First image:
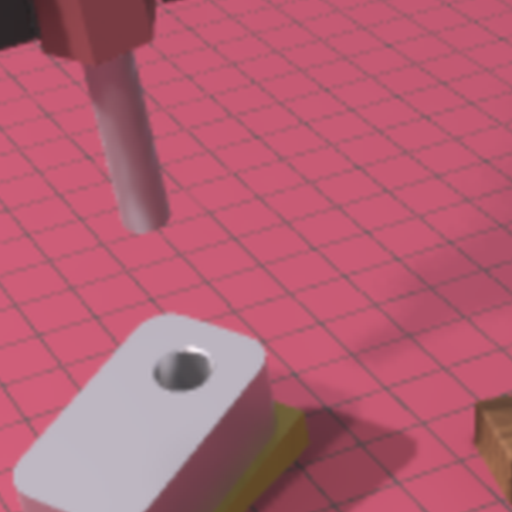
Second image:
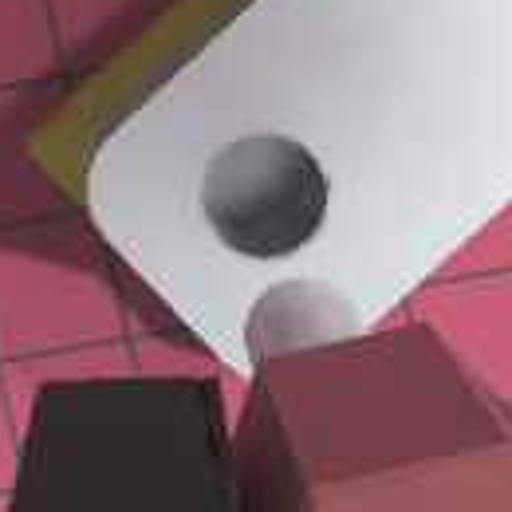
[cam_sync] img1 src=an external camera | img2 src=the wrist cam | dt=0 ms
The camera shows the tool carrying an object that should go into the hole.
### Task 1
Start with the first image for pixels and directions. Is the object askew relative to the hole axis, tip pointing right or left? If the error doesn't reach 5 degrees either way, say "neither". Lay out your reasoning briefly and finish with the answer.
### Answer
Tip at [146, 217]
30 mm back along its center line: [105, 50]
If it were straight, that would be at [108, 48]
The difference has a component of 3.2 px left
At about 7.32 px/mm, that's 3.2 / 7.32 = 0.4 mm
Its back end leans asin(0.4 / 30) = 1° that way, so its tip points right
So: neither
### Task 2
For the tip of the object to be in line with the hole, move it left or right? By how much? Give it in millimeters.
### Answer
right, 0.5 mm
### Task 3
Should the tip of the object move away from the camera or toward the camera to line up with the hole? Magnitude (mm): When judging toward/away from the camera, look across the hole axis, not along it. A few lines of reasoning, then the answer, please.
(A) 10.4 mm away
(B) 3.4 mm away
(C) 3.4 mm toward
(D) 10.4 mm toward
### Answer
Tip at [146, 217], hole at [183, 369]
Gap along the axis ≈ 28.4 mm
Pushed straight in, it lands at [177, 356]
Its miss has a component of 14.6 px away from the camera
Scale that way ≈ 4.33 px/mm
Offset = 14.6 / 4.33 = 3.4 mm
So: C
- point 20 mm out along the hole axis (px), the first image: [162, 273]
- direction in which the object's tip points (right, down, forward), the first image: [0.20, 0.73, 0.65]
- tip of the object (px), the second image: [302, 334]
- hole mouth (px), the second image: [265, 197]
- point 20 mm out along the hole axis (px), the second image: [288, 253]
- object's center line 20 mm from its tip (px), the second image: [340, 413]
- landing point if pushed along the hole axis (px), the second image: [267, 243]
